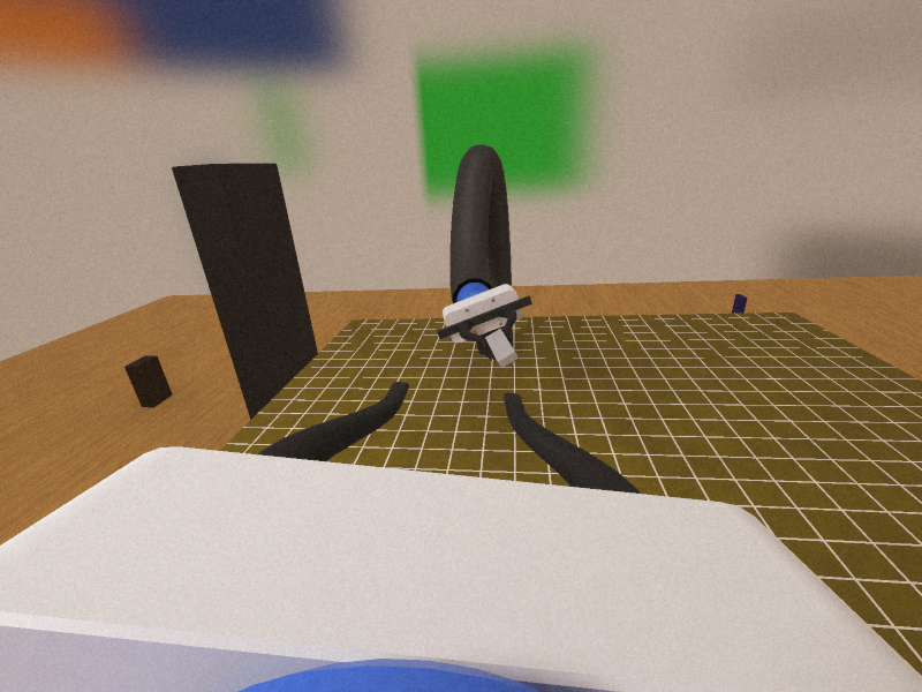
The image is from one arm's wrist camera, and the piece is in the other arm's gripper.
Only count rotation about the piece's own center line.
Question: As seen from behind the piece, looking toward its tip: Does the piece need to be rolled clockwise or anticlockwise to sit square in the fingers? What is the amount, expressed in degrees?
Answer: Anticlockwise, 10°

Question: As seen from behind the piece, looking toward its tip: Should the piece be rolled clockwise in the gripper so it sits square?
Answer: No

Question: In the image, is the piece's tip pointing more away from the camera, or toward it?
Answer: Toward

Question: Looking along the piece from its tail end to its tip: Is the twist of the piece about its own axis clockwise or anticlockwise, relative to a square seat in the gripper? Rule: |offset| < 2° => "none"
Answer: Clockwise
